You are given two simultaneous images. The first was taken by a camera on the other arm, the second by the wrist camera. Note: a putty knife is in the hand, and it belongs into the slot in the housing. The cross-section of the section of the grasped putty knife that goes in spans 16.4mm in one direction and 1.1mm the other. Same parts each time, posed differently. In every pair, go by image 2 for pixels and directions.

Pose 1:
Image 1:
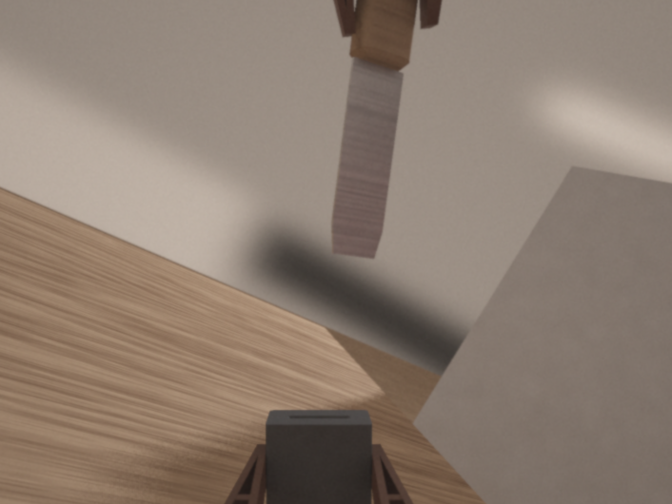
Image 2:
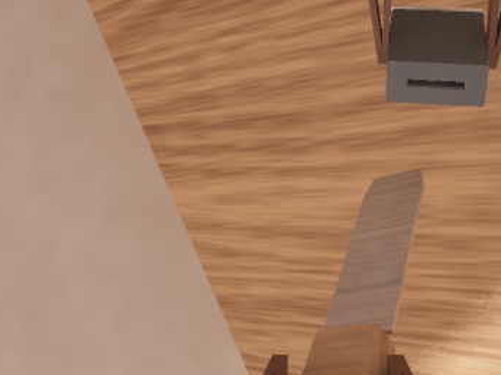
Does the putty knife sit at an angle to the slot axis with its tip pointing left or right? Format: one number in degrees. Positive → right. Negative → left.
7
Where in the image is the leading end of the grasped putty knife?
[398, 174]
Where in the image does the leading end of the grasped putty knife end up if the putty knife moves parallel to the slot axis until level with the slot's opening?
[404, 73]

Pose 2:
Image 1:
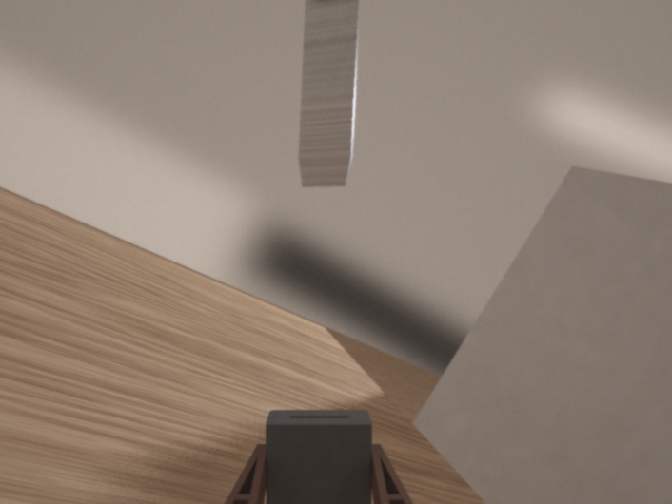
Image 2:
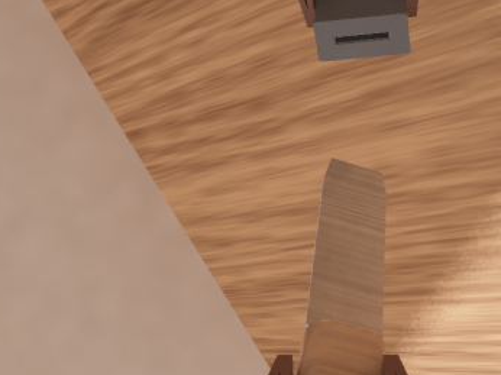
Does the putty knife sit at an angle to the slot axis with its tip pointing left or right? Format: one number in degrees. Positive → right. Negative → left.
3
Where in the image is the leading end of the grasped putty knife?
[356, 165]
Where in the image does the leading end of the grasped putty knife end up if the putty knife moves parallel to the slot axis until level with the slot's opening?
[357, 31]

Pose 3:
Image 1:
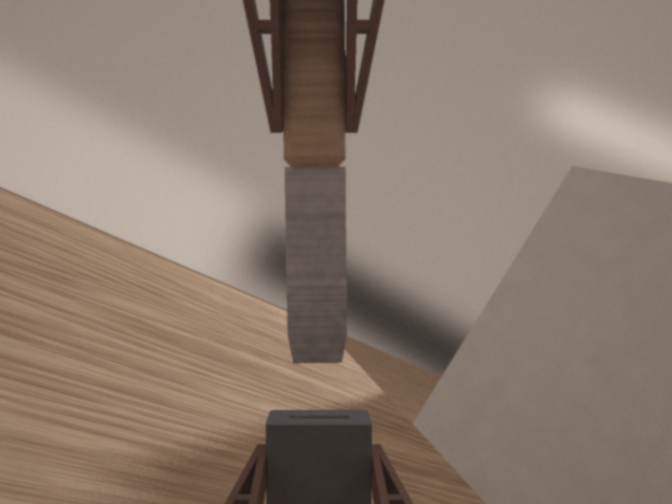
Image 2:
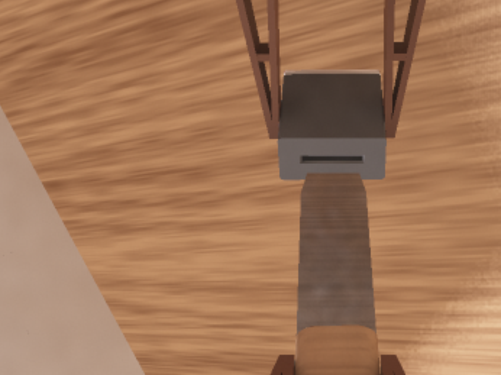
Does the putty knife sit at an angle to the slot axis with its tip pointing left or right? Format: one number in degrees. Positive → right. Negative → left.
-1
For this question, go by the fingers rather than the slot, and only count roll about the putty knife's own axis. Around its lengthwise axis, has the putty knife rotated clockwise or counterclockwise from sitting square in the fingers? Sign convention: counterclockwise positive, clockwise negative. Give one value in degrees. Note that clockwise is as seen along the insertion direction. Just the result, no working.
0
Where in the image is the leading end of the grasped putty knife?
[333, 173]
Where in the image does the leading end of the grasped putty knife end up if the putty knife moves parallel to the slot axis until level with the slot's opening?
[333, 131]
